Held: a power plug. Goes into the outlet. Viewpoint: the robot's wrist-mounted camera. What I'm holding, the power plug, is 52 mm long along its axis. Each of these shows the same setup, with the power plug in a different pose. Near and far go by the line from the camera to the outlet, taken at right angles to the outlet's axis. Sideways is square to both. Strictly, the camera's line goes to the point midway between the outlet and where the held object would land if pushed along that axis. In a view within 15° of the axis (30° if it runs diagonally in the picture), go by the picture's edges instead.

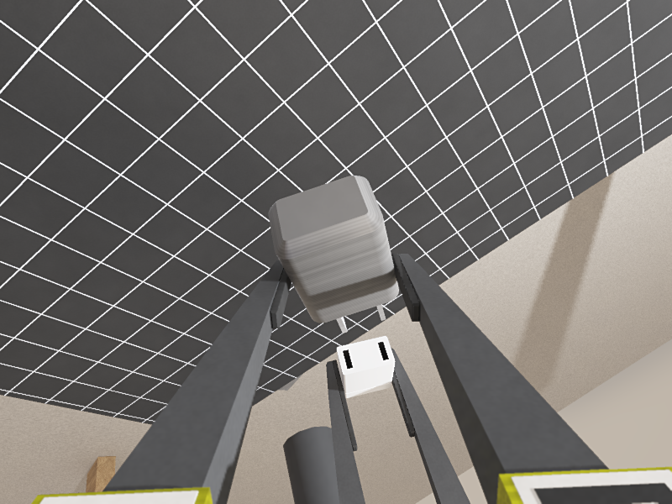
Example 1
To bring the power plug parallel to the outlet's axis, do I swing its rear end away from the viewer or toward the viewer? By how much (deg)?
1 degree toward
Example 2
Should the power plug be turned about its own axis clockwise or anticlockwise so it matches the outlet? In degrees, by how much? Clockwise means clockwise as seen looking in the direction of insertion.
0 degrees
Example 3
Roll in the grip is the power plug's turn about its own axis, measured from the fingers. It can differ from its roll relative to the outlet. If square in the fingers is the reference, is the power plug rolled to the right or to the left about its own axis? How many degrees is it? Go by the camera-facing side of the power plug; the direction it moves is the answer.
11 degrees right
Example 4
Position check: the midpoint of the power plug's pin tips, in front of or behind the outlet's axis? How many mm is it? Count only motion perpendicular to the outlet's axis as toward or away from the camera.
4.1 mm behind
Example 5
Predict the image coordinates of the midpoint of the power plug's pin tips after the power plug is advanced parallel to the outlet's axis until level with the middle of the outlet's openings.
[361, 343]
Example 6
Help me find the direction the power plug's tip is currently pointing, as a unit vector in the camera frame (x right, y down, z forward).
[0.23, 0.60, 0.77]

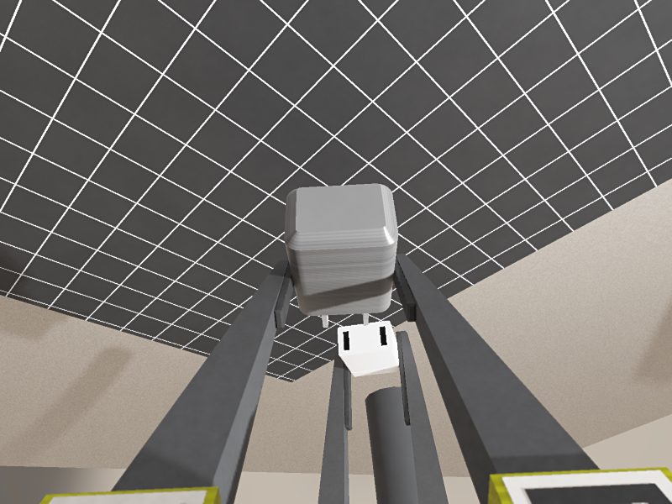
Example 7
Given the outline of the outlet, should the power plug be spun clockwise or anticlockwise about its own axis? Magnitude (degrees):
0 degrees
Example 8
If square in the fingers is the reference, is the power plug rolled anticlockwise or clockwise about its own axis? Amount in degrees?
0 degrees
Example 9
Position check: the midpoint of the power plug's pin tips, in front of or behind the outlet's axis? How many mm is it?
3.7 mm behind
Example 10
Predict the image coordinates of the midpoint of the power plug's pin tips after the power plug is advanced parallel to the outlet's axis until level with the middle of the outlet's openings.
[353, 332]
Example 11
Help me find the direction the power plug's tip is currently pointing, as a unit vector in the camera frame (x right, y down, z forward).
[0.04, 0.60, 0.80]

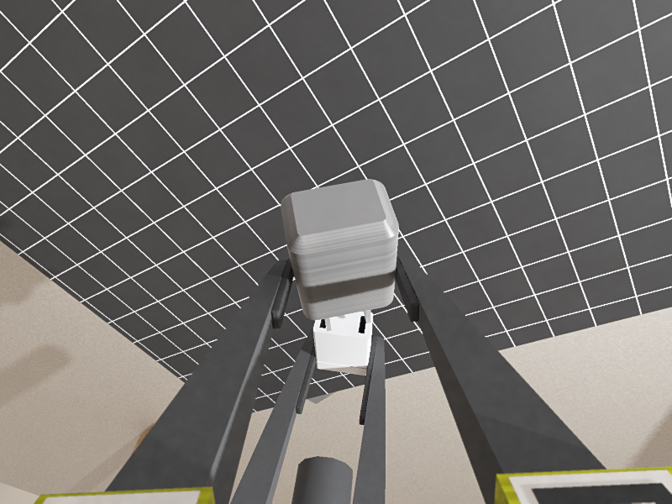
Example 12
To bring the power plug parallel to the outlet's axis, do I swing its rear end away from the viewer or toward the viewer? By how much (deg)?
7 degrees away
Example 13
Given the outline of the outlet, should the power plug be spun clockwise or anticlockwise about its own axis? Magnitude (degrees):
20 degrees clockwise
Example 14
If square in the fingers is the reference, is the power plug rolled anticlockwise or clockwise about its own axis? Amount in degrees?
9 degrees anticlockwise
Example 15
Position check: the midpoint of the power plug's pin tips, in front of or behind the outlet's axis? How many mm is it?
1.4 mm in front
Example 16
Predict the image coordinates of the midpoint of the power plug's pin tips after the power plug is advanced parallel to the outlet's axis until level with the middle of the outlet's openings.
[347, 325]
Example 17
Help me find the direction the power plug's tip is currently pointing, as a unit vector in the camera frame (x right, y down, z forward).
[0.06, 0.61, 0.79]

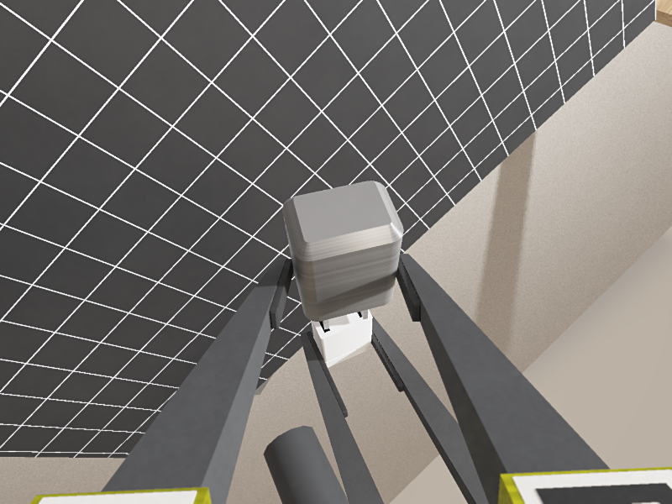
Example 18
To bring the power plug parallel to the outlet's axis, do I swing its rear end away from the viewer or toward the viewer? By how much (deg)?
2 degrees away
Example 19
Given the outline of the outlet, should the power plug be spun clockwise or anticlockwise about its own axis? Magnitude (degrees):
9 degrees anticlockwise
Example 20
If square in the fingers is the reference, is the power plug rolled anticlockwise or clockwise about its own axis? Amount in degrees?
13 degrees anticlockwise
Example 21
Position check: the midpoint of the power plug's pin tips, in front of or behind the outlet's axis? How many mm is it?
1.5 mm in front
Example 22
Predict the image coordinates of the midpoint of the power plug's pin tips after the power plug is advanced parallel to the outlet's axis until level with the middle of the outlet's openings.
[343, 319]
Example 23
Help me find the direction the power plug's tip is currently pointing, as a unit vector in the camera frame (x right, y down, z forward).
[0.02, 0.57, 0.82]

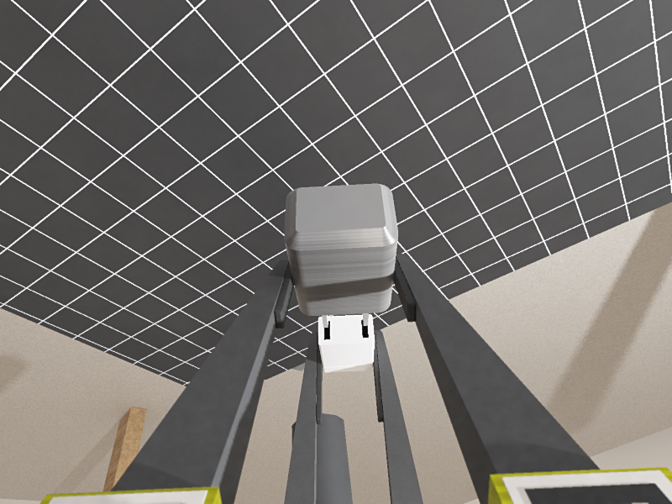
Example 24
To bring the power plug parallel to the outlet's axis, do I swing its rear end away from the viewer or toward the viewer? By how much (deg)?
0 degrees
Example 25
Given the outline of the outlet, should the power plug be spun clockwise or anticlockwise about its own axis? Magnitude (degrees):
0 degrees
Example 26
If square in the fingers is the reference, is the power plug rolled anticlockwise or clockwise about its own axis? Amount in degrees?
0 degrees
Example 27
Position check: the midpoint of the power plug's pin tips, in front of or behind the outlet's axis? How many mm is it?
0.0 mm
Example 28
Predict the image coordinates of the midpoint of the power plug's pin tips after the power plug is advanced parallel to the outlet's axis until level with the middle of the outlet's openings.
[345, 329]
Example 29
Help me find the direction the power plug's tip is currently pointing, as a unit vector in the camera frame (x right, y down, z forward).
[0.04, 0.60, 0.80]

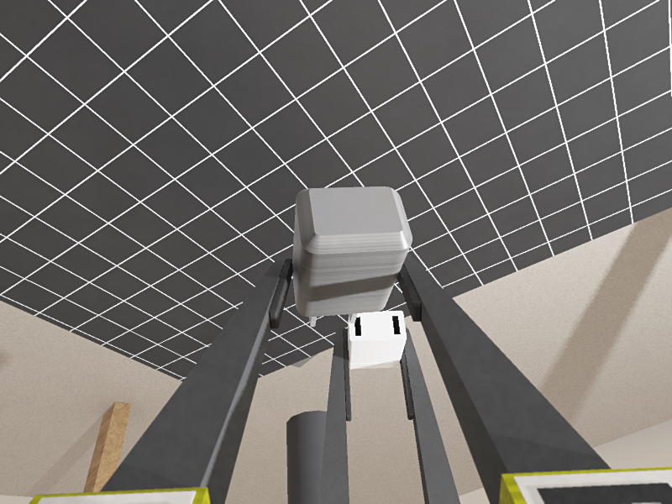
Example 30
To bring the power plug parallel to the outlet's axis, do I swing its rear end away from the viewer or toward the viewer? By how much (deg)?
1 degree away
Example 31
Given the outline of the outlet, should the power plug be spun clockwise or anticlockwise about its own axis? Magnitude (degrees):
6 degrees clockwise
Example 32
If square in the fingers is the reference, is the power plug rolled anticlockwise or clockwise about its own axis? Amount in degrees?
6 degrees anticlockwise
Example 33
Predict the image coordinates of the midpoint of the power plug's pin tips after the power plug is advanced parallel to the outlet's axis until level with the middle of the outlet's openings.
[331, 324]
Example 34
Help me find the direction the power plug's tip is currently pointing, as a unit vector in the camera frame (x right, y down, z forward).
[-0.11, 0.58, 0.81]

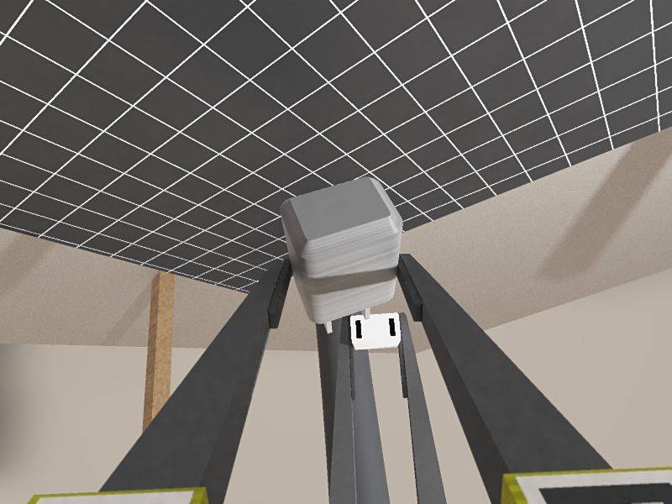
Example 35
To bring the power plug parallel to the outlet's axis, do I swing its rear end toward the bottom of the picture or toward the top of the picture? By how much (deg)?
19 degrees down
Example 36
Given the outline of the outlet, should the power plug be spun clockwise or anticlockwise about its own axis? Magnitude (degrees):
18 degrees clockwise
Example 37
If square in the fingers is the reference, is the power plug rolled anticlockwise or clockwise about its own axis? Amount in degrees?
18 degrees anticlockwise
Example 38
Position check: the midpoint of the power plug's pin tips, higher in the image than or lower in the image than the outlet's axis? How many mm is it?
0.7 mm lower
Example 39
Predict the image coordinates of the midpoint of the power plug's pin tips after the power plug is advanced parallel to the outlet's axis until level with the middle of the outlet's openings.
[349, 330]
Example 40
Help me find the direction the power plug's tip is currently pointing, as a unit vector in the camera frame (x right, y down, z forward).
[0.04, 0.60, 0.80]

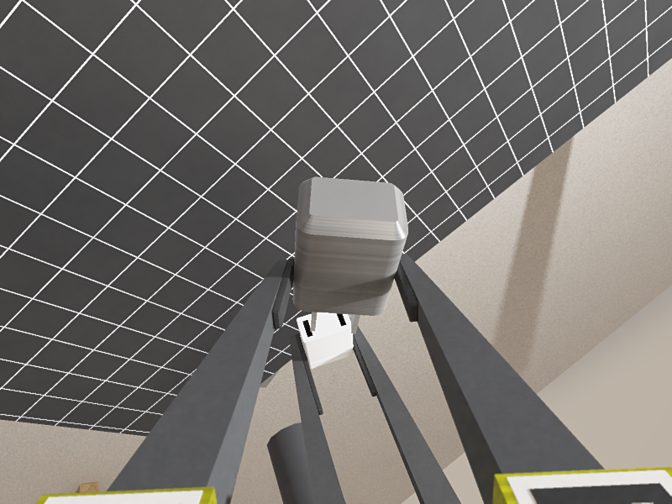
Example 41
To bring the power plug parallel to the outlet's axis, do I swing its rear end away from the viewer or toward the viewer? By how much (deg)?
4 degrees toward
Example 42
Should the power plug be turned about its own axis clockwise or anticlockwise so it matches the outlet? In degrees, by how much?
19 degrees anticlockwise
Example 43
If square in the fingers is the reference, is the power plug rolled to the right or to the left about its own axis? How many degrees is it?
2 degrees left
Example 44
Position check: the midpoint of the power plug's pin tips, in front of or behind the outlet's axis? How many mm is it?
10.7 mm in front
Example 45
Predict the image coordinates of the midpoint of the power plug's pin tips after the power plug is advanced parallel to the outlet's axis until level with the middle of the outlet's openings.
[335, 349]
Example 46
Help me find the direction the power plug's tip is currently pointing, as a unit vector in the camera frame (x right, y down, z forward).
[-0.09, 0.67, 0.73]
